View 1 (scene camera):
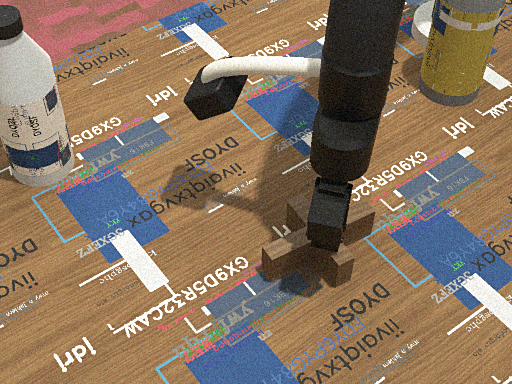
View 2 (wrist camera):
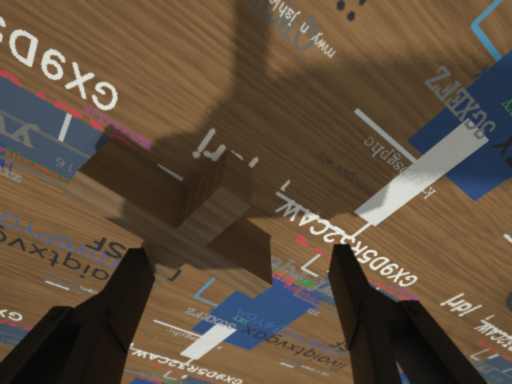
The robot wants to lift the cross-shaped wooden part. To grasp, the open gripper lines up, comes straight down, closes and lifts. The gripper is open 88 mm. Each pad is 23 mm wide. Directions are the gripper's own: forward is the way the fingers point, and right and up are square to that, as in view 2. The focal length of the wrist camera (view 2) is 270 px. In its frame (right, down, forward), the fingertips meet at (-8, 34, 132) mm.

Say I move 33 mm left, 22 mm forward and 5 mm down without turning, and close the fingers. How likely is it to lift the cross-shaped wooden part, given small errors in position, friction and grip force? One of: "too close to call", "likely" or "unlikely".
likely

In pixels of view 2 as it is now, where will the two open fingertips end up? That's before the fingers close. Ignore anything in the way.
(105, 240) and (260, 237)

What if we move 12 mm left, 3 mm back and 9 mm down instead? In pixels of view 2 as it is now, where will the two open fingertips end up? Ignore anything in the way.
(129, 281) and (304, 277)

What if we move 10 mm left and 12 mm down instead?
(137, 280) and (308, 276)
